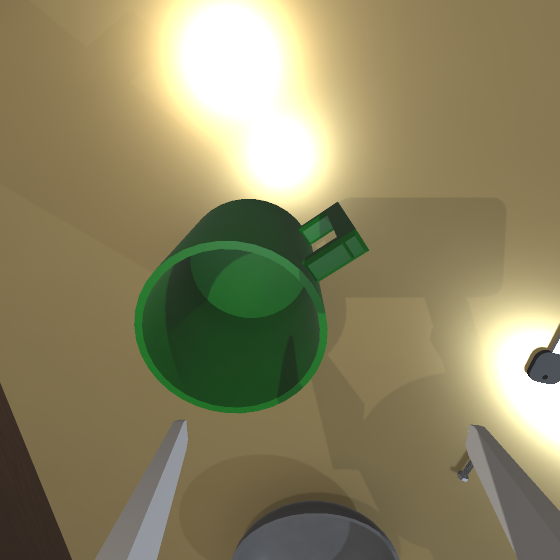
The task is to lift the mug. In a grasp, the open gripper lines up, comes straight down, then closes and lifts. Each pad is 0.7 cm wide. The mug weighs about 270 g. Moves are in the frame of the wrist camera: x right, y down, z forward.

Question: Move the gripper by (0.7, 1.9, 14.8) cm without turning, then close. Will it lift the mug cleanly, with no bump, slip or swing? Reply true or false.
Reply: false

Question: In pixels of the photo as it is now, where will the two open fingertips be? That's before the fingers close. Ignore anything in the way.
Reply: (256, 370) and (364, 371)

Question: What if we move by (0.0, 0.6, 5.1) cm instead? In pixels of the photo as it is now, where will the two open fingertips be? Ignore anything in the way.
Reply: (220, 393) and (401, 396)

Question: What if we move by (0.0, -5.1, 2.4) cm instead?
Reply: (205, 221) and (429, 223)

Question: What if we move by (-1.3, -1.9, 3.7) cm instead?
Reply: (172, 329) and (373, 332)

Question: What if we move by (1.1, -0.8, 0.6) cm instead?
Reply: (239, 389) and (502, 393)
